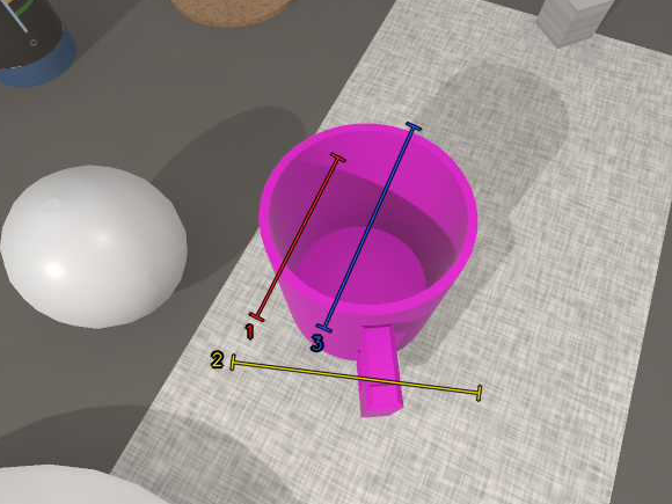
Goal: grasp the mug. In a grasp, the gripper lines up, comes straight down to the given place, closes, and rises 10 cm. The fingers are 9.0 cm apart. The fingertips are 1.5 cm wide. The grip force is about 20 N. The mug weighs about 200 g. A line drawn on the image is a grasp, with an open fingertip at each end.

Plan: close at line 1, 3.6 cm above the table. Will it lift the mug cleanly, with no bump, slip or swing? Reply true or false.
false
